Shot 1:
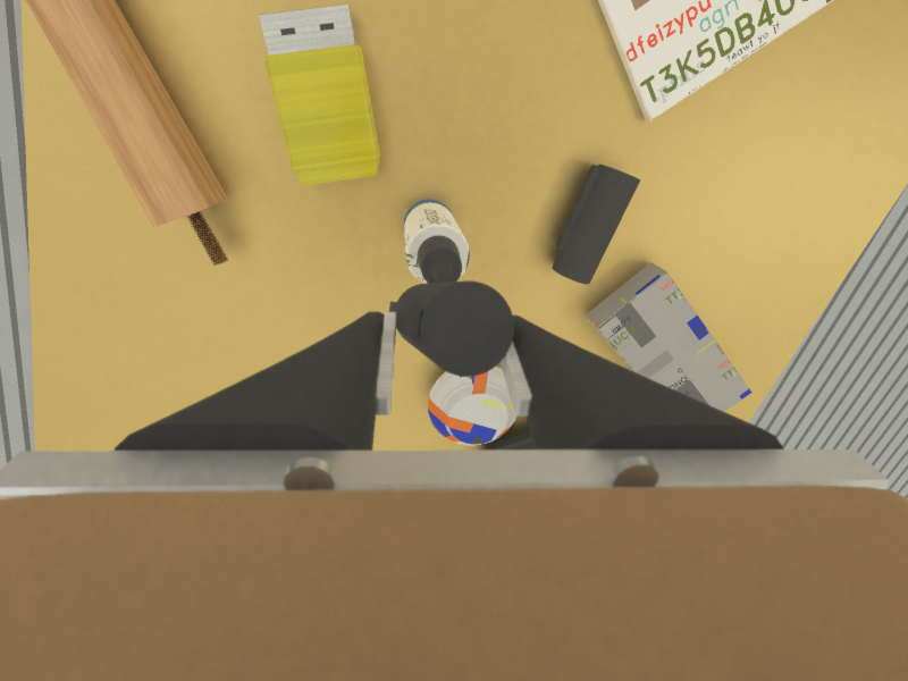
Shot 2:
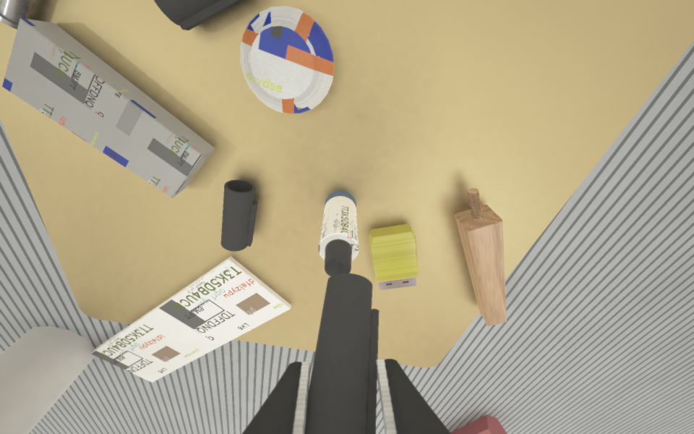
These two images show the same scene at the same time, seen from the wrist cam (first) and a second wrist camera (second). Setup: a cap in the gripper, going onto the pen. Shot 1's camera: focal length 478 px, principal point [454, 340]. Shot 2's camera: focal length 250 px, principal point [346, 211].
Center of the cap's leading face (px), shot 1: [425, 315]
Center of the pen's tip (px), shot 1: [444, 277]
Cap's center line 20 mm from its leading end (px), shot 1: [441, 320]
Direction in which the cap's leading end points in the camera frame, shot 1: [-0.23, -0.11, 0.97]
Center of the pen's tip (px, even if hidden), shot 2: [337, 282]
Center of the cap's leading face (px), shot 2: [349, 283]
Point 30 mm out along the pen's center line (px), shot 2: [334, 354]
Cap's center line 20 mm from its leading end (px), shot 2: [343, 342]
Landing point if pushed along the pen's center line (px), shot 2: [349, 268]
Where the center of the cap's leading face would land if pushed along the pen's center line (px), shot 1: [424, 304]
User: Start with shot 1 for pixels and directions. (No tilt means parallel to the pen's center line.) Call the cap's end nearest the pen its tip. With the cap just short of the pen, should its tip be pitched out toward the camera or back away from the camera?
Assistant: Out toward the camera
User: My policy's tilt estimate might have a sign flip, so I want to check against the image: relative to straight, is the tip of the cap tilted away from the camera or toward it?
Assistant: The tip is tilted away from the camera.
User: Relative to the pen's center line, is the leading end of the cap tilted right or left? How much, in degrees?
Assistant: 10.7° left
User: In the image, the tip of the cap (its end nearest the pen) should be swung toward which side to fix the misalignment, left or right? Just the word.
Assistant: right
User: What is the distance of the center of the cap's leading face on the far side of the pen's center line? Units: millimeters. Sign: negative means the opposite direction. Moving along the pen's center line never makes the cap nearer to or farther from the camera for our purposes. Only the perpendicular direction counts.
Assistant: +6.5
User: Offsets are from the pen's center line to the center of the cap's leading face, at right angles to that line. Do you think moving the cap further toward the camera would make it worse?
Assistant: No
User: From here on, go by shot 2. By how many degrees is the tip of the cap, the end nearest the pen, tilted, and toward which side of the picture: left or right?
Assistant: 6.0° to the right
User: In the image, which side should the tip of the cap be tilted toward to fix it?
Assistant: Left
